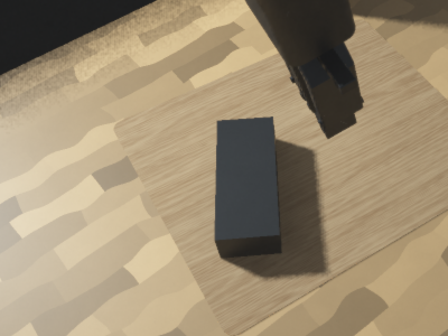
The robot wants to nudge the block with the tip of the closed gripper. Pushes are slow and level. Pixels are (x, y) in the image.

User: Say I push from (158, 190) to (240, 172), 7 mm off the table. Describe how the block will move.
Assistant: It slides, and turns clockwise by about 25° (seen from above).
